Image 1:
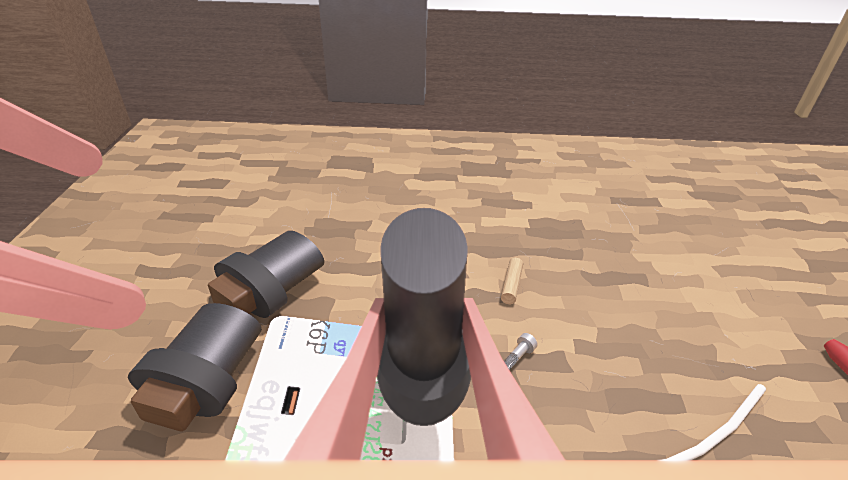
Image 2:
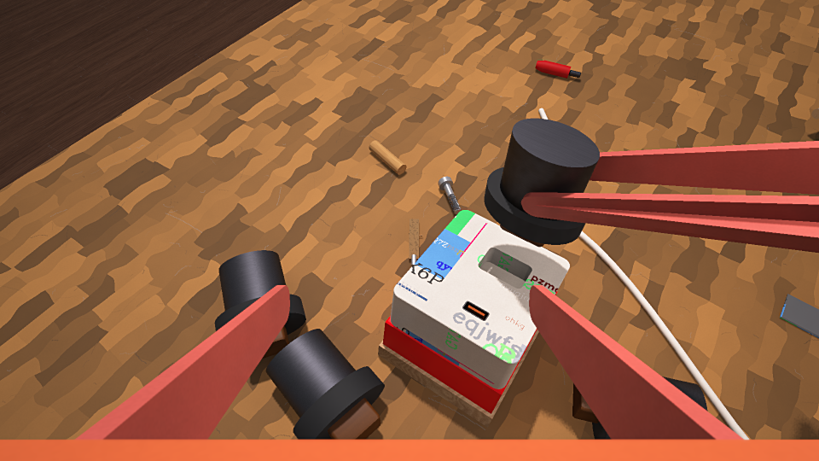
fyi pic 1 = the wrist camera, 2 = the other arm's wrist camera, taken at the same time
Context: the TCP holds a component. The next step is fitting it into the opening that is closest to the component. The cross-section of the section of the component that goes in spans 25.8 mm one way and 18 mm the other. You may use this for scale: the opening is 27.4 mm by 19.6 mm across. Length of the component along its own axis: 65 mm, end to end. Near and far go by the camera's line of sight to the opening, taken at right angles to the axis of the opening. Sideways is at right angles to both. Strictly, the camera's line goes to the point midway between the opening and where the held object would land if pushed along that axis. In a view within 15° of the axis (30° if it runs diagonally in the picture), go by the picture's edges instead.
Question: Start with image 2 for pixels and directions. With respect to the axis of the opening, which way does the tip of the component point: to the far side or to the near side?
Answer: Far side
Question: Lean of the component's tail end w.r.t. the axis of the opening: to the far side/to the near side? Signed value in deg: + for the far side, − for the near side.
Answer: -10
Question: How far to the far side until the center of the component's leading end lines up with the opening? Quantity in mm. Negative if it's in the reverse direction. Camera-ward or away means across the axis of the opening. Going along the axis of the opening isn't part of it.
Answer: -12.2
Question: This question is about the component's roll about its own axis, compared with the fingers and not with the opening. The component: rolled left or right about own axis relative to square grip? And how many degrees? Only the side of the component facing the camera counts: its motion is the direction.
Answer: 0°
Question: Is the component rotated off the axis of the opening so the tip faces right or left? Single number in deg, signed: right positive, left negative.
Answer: 2
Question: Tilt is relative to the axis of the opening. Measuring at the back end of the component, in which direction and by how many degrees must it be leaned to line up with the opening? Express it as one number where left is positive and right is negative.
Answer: -2°
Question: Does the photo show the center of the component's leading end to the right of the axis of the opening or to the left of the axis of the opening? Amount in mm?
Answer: 2.9 mm right
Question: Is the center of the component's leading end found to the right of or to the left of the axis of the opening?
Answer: Right
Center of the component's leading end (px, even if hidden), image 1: (423, 381)
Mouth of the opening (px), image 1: (383, 410)
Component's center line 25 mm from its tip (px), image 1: (423, 336)
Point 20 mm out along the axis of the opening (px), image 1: (389, 381)
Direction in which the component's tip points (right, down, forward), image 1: [0.00, 0.79, 0.62]
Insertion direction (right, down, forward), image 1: [-0.18, 0.77, 0.62]
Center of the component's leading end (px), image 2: (526, 227)
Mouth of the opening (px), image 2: (505, 267)
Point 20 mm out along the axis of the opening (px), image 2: (514, 244)
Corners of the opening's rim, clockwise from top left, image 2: (491, 246), (533, 268), (520, 290), (476, 266)
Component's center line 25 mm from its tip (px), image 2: (536, 198)
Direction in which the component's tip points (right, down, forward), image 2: [0.01, 0.57, 0.82]
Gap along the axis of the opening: 23.6 mm
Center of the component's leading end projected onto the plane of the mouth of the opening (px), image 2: (515, 254)
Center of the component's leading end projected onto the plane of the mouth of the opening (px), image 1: (413, 416)
